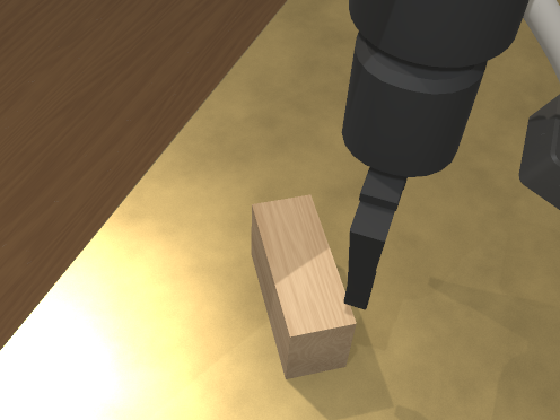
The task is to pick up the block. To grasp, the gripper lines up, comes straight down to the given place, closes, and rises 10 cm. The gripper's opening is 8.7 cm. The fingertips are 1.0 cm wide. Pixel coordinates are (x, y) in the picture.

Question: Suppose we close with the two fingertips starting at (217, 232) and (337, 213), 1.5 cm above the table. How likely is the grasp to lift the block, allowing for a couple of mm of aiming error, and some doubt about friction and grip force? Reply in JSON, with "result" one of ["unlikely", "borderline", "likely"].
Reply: {"result": "unlikely"}
